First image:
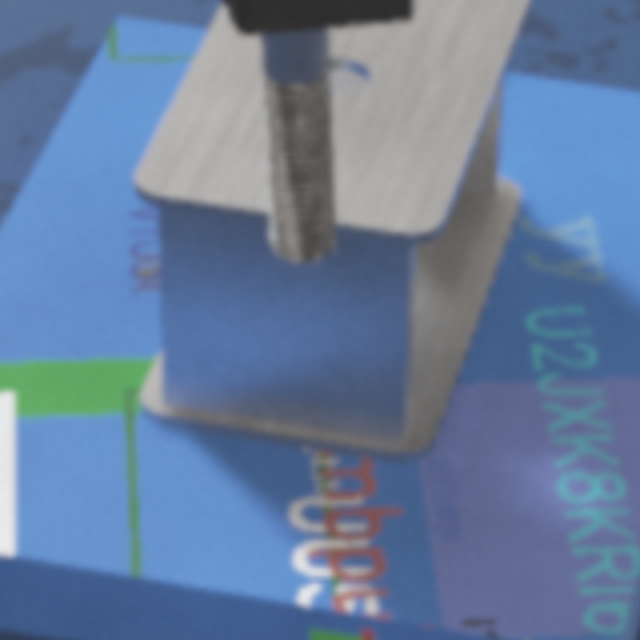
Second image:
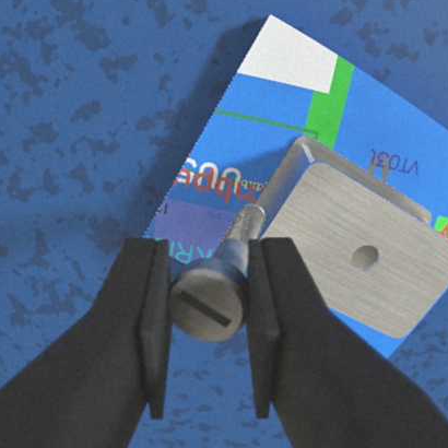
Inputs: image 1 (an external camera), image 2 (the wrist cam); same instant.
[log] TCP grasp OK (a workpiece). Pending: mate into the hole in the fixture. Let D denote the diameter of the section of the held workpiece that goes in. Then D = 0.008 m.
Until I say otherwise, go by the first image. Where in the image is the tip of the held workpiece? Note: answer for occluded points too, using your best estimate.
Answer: (303, 242)
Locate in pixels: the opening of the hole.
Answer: (335, 76)
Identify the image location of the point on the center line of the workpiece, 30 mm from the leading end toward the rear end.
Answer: (295, 55)
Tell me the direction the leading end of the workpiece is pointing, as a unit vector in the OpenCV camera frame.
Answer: [0.00, 0.65, 0.76]
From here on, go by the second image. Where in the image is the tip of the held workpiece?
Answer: (252, 216)
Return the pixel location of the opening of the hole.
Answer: (365, 258)
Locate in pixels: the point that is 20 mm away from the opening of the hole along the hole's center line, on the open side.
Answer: (381, 292)
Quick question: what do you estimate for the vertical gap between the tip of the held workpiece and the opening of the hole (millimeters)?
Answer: 1 mm
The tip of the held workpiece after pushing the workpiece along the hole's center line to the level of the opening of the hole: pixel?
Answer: (252, 215)
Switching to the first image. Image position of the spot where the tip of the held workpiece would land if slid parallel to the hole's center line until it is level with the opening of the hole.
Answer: (303, 247)
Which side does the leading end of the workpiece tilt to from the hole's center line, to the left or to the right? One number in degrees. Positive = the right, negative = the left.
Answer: 2
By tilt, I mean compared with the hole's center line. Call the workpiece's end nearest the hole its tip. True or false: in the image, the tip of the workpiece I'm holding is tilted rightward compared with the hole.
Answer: True
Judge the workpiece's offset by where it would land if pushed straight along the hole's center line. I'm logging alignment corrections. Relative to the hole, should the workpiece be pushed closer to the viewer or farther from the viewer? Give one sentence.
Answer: It should be pushed farther from the viewer.
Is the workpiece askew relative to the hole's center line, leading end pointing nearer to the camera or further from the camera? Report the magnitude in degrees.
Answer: further, 10°
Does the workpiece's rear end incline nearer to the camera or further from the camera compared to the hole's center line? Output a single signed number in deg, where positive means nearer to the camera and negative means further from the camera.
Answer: 10
